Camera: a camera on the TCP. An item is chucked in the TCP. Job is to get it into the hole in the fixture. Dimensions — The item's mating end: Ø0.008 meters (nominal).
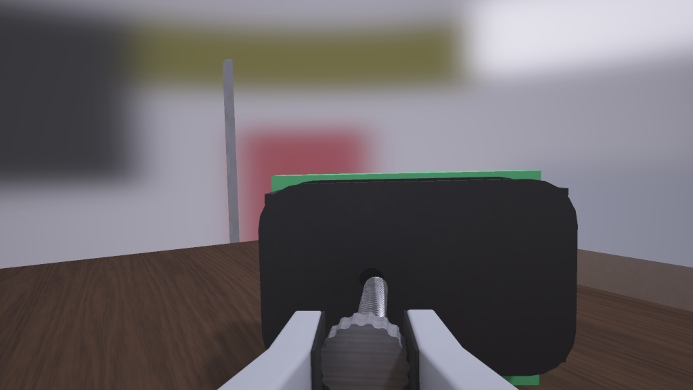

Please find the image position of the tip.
(376, 287)

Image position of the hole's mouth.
(371, 280)

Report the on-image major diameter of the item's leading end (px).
23 px

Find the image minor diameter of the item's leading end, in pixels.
22 px

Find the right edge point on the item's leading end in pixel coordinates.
(387, 287)

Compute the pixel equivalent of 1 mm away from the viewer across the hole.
2.8

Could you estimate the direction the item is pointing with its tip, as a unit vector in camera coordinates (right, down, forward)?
[0.12, -0.10, 0.99]

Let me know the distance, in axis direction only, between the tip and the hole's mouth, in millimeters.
7.4 mm

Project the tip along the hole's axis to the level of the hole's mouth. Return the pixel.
(375, 281)

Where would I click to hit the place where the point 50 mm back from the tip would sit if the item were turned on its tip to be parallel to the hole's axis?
(384, 357)

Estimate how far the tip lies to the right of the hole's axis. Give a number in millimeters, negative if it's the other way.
1.2

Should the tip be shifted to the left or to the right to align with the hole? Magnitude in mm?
Left, 1.2 mm

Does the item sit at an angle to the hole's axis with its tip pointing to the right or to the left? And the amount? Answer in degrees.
Right, 5°

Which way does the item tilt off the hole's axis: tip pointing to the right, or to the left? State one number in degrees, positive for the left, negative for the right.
-5

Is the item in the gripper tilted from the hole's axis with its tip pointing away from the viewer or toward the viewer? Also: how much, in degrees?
Toward, 2°

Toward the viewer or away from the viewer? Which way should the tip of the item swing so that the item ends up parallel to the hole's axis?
Away
